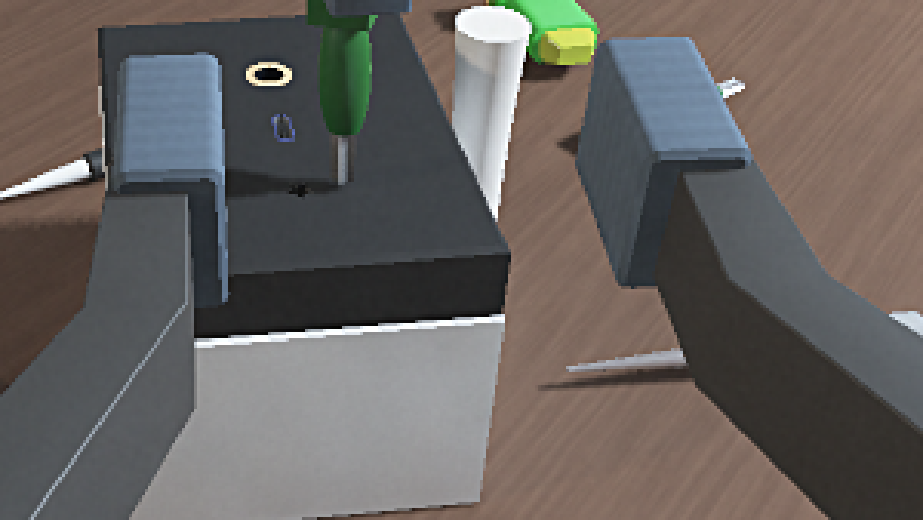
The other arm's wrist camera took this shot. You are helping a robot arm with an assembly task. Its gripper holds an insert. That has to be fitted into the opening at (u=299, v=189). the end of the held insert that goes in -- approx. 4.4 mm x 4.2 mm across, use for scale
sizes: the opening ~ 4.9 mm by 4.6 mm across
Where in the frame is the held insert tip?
(343, 178)
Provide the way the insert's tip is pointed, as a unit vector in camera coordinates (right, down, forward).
[0.02, 0.88, 0.47]
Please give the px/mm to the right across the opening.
5.5
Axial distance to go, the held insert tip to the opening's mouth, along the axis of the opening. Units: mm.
1.8 mm
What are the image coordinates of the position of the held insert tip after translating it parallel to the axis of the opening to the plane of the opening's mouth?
(342, 186)
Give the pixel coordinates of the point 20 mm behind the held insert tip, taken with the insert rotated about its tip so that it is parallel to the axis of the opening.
(348, 84)
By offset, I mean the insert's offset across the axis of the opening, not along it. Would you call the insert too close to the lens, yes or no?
No
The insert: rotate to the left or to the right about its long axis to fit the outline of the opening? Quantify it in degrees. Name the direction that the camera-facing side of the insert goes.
Hard to tell from this view: probably between 15.0 degrees left and 36.0 degrees right. I'd look again from closer, or from another side.
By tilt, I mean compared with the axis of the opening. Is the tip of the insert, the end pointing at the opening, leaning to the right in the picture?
Yes
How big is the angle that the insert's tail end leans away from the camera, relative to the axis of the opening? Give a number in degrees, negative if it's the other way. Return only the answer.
4.5
